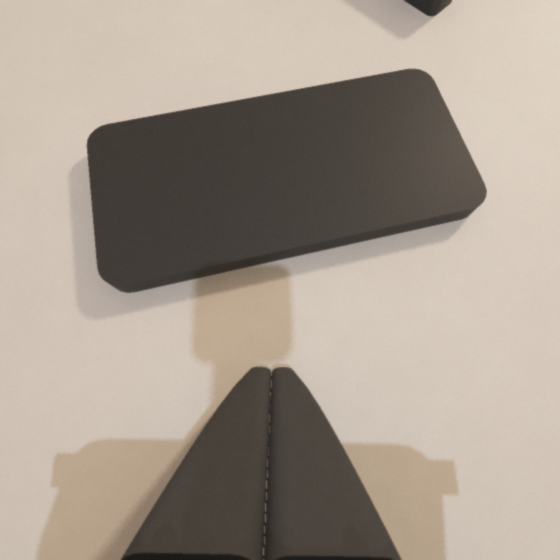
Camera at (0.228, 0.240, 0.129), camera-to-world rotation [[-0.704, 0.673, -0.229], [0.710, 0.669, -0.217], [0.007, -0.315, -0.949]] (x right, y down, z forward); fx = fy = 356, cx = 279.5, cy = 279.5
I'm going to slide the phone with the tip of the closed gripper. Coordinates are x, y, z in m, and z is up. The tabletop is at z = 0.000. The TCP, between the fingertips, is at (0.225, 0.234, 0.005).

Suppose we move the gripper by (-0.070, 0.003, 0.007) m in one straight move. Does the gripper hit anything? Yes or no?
No

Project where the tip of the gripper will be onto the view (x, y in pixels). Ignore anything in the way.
(415, 240)

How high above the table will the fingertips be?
0.012 m
